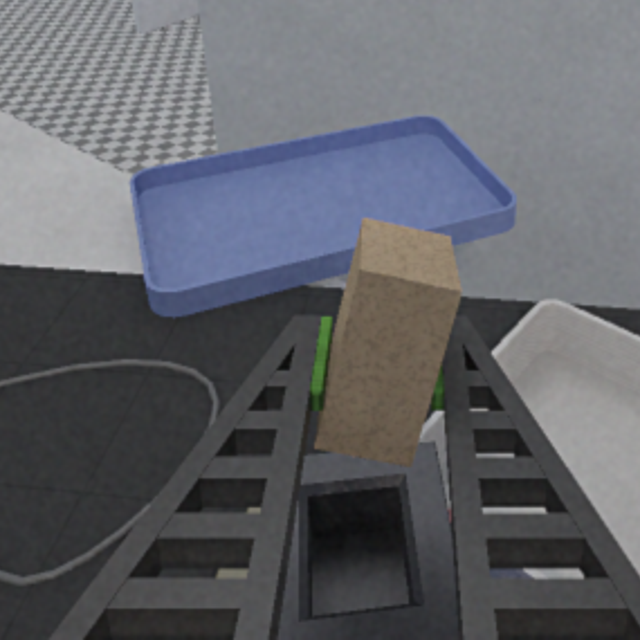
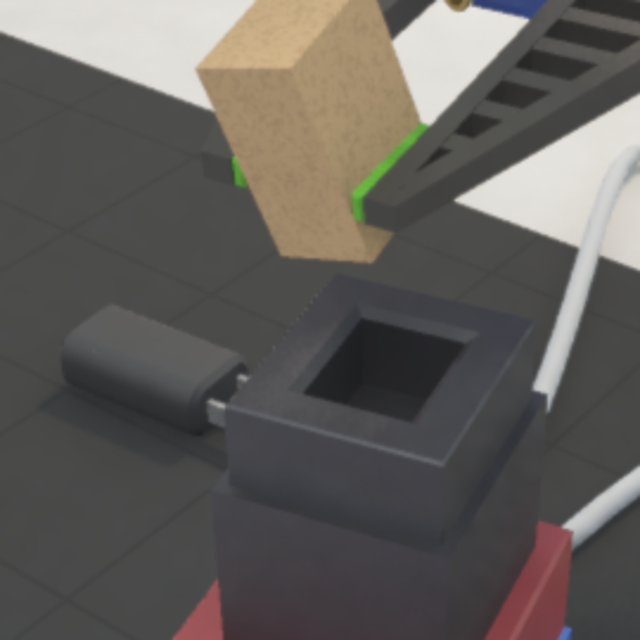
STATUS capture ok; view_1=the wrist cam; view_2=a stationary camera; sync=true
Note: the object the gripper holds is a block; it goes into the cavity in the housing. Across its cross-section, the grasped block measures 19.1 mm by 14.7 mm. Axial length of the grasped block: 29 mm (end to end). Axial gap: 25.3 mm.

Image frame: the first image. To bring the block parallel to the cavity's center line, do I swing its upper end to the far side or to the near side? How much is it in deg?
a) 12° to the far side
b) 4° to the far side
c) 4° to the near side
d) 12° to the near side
d
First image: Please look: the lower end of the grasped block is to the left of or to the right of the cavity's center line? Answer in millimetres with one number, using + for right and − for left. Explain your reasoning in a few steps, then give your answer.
Leading end at (364, 417), cavity at (357, 540)
Gap along the axis ≈ 25.3 mm
Pushed straight in, it lands at (368, 522)
Its miss has a component of 12.6 px right
Scale that way ≈ 5.84 px/mm
Offset = 12.6 / 5.84 = 2.2 mm
Final answer: 2.2
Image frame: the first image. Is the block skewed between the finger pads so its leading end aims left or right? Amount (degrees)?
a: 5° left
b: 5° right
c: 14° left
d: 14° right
c
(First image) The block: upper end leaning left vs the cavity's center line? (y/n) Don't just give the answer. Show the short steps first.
Leading end at (364, 417)
20 mm back along its center line: (394, 306)
If it were straight, that would be at (359, 320)
The difference has a component of 35.7 px right
At about 6.65 px/mm, that's 35.7 / 6.65 = 5.4 mm
Its upper end leans asin(5.4 / 20) = 16° that way, so its leading end points left
Final answer: no
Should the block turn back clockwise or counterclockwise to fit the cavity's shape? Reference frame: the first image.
counterclockwise
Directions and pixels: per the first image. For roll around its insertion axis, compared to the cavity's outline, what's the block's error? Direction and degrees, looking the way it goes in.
Clockwise 7°
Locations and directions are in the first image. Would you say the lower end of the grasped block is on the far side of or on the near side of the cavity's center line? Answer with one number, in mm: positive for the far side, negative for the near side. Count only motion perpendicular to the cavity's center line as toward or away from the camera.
3.2
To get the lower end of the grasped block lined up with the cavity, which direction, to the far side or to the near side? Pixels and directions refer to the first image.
near side
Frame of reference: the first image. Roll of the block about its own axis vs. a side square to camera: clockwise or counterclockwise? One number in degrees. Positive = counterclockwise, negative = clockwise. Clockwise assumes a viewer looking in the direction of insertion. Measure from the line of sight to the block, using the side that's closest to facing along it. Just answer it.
8
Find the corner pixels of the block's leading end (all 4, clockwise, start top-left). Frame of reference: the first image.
(323, 373), (406, 390), (411, 467), (314, 449)
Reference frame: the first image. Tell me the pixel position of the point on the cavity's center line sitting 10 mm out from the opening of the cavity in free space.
(354, 501)
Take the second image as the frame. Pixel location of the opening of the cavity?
(385, 360)
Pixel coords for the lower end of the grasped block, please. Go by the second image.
(361, 213)
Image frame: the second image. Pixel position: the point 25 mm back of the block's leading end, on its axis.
(294, 52)
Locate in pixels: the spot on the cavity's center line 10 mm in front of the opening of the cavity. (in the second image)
(385, 302)
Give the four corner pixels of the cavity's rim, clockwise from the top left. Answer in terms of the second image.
(361, 309), (466, 335), (411, 416), (300, 387)
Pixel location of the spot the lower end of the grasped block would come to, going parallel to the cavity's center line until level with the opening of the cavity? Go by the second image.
(362, 368)
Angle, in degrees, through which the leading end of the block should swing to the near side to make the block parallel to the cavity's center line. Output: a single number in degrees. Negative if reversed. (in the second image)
4
